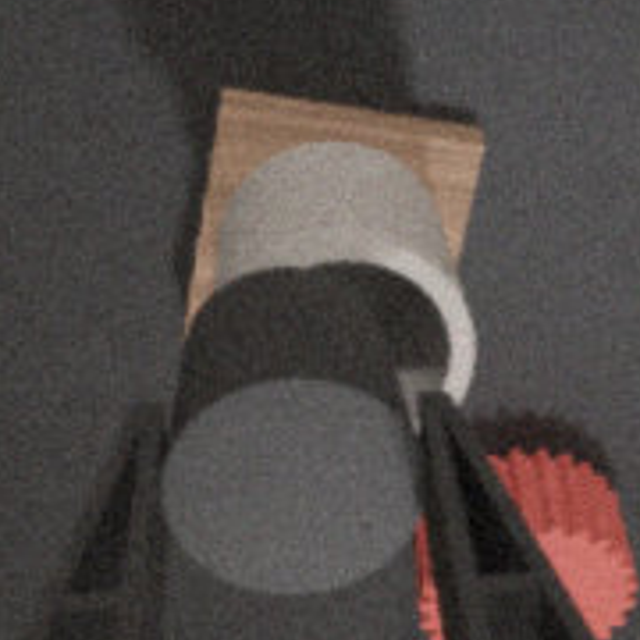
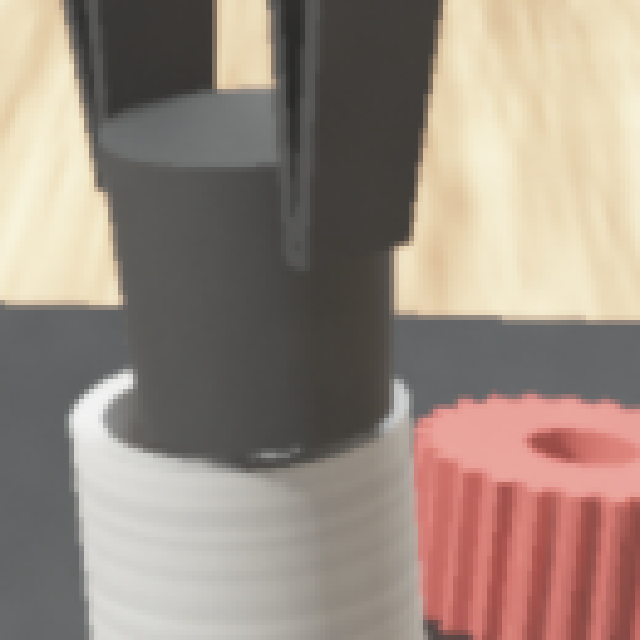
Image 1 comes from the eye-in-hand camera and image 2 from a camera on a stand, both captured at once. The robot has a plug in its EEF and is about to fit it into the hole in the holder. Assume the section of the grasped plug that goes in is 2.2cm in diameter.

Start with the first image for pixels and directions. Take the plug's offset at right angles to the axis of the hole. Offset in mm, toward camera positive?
2.0 mm

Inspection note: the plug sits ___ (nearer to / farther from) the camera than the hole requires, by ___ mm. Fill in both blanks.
Nearer to, 2.0 mm
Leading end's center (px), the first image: (283, 356)
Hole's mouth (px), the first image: (343, 358)
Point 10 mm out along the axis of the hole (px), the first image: (349, 407)
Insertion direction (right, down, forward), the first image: [-0.03, -0.34, 0.94]
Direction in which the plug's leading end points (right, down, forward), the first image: [-0.06, -0.36, 0.93]
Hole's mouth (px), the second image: (239, 409)
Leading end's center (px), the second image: (265, 410)
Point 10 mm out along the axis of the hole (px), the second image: (229, 294)
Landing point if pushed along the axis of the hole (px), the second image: (267, 434)
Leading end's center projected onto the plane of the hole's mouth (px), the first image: (283, 346)

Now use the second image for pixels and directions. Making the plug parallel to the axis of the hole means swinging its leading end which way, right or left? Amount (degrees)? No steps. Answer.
0°

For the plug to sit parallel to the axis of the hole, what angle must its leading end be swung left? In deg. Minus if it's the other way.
0
